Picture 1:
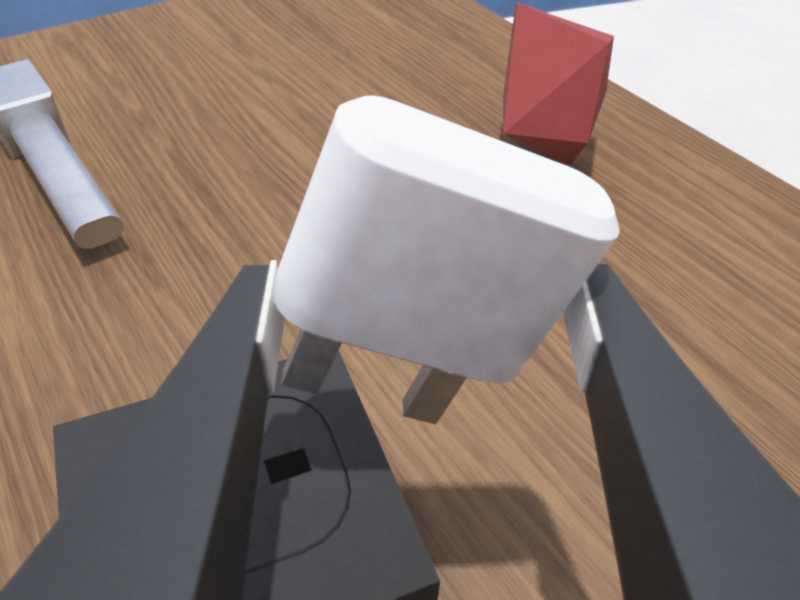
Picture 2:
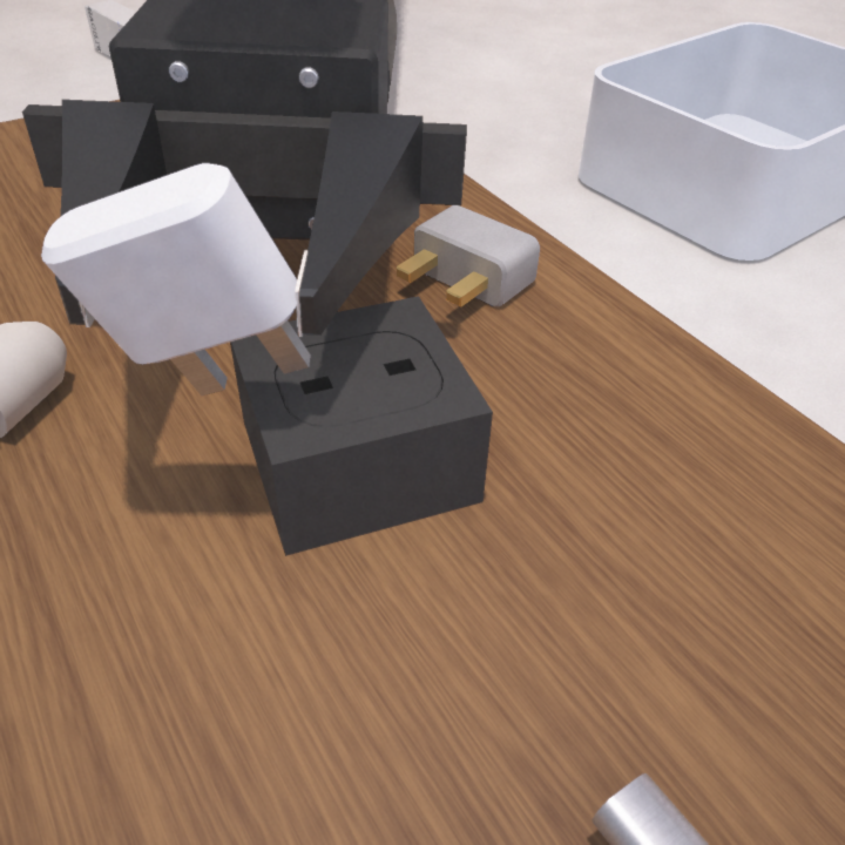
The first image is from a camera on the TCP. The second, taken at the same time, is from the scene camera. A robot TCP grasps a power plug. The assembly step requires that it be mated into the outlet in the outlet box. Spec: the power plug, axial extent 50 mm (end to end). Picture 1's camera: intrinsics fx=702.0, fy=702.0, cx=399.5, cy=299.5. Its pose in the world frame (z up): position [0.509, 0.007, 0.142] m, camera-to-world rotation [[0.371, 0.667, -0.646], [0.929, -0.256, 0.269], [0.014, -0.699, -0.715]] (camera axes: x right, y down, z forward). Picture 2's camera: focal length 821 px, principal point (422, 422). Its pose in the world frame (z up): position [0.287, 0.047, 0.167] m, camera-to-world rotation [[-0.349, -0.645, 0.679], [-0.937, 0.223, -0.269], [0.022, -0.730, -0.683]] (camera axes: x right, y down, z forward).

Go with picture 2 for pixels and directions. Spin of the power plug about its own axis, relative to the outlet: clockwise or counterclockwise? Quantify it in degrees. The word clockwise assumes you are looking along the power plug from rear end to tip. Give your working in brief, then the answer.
Across its tip, its midline runs from (204, 391) to (310, 362)
Matched to the outlet, that would run from (203, 406) to (308, 347)
So it's rolled about 22° clockwise
Answer: clockwise, 22°

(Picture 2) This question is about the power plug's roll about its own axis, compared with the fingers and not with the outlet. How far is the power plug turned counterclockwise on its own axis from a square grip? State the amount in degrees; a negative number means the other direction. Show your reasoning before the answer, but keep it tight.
Across its tip, its midline runs from (204, 391) to (310, 362)
Square in the fingers, that would run from (204, 390) to (310, 363)
So it's rolled about 1° counterclockwise
Answer: 1

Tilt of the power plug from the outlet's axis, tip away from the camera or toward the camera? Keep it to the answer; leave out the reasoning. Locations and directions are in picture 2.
away

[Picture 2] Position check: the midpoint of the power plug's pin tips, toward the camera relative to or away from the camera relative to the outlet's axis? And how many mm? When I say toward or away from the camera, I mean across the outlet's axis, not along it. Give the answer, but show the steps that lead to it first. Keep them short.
Picture 2: tip at (256, 377), outlet at (358, 375)
Picture 1: tip at (360, 398), outlet at (225, 486)
Let g be the gap along the axis, d the offset away from picture 2's camera, and s the offset to the right in picture 2
s ≈ -24.6 mm
In picture 2 it looks 0.6 mm out along the axis: 0.77 g + 0.64 d + 0.05 s = 0.6
In picture 1 it looks 5.8 mm out along the axis: 0.53 g - 0.82 d + 0.21 s = 5.8
Solving: g = 8.8 mm, d = -7.7 mm
Answer: toward, 7.7 mm

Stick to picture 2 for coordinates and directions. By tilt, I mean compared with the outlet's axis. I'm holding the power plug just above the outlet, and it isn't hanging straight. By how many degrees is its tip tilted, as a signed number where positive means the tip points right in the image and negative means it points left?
22°

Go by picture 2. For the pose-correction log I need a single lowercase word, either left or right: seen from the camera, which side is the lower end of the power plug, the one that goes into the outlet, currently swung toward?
right

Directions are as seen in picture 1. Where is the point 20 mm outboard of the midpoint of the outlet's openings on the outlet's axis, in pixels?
(203, 418)

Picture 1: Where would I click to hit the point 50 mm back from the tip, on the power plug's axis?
(489, 158)

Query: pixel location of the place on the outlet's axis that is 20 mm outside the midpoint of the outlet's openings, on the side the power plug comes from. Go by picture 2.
(356, 310)

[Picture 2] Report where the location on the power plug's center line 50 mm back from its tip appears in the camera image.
(128, 207)

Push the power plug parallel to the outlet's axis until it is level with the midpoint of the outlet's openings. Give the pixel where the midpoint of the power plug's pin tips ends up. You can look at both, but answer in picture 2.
(260, 405)

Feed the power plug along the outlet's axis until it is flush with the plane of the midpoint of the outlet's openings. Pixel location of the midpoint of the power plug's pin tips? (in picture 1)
(361, 427)
